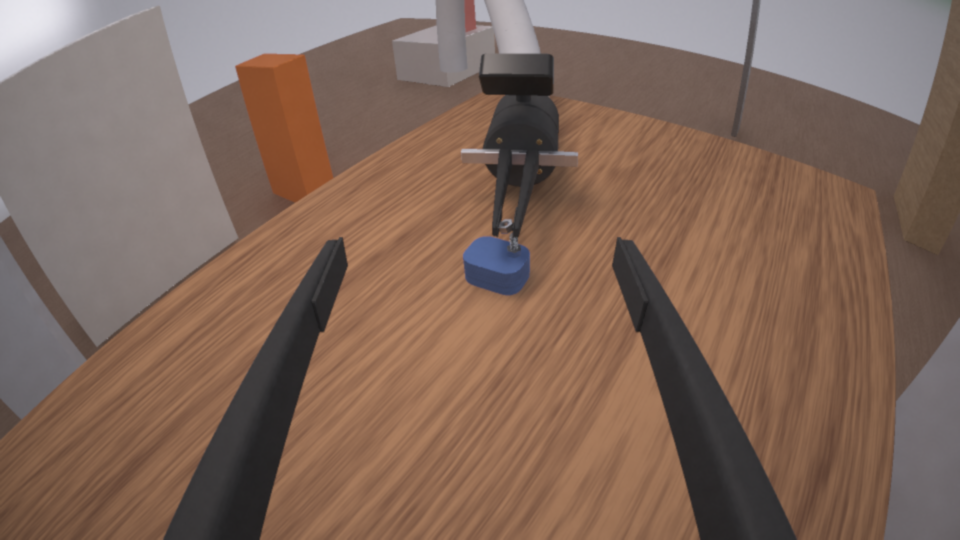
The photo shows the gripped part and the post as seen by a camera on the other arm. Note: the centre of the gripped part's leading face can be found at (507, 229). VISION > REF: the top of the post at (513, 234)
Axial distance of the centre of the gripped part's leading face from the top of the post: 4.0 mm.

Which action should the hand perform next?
Tilt the gripped part's top 18° right and 3° toward the camera, pivoting on its leading end. Shift the gripped part 4 mm right and 1 mm toward the camera. Then guide it straight on.
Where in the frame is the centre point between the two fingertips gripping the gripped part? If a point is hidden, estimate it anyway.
(505, 232)
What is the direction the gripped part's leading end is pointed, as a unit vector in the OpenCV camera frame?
[0.36, 0.75, 0.56]
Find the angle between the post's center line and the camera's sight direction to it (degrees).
53
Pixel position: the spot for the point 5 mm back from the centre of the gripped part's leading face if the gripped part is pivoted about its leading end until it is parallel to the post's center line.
(507, 223)
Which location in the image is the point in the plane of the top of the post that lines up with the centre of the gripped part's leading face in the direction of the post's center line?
(507, 234)
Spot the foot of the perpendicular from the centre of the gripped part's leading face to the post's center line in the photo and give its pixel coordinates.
(513, 230)
